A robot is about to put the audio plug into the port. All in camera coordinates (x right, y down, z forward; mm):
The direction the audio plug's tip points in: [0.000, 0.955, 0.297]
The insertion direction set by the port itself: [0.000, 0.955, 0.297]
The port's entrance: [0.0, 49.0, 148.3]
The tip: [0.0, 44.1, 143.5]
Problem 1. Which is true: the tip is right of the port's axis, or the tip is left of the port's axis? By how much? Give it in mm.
0 mm
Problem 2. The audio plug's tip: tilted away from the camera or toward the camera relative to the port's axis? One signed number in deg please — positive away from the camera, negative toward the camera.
0
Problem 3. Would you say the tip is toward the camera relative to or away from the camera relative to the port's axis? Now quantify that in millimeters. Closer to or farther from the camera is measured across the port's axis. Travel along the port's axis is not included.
toward, 3 mm
